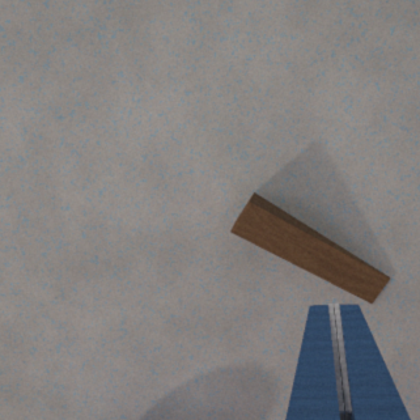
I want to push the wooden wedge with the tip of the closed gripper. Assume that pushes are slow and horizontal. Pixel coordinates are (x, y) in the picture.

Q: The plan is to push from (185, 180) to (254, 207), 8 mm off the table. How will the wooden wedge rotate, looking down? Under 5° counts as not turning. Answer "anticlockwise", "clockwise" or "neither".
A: neither
